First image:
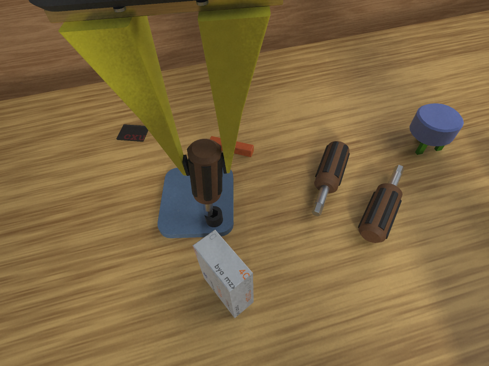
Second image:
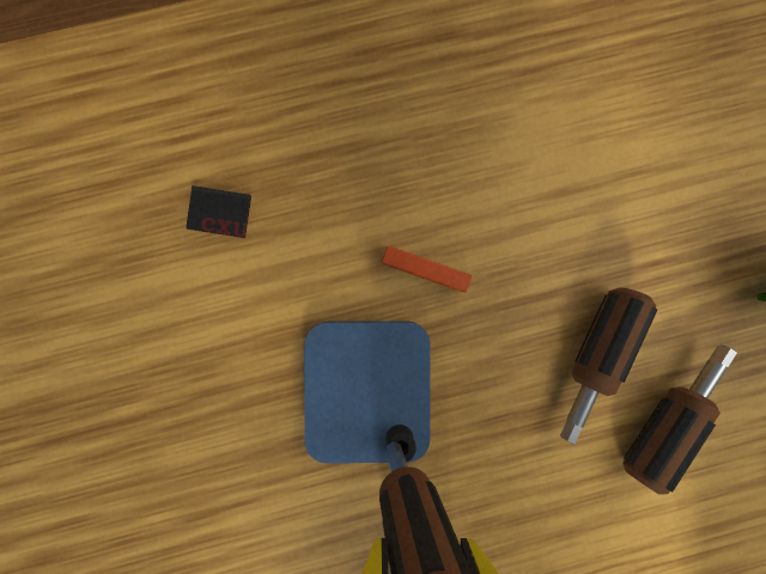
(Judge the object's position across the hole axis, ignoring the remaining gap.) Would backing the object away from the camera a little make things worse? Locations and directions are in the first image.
Yes
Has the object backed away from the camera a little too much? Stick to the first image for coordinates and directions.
Yes
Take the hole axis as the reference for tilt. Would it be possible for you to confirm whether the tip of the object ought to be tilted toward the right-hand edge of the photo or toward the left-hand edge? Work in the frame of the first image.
It ought to be tilted toward the right-hand edge.
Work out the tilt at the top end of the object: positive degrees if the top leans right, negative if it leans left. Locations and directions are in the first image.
+4°
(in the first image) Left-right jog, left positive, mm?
-4.0 mm
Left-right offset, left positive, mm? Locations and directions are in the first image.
4.0 mm
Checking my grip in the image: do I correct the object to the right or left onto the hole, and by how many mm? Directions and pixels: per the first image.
Right, 4.0 mm
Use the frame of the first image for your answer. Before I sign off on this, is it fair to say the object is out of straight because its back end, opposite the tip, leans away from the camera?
No
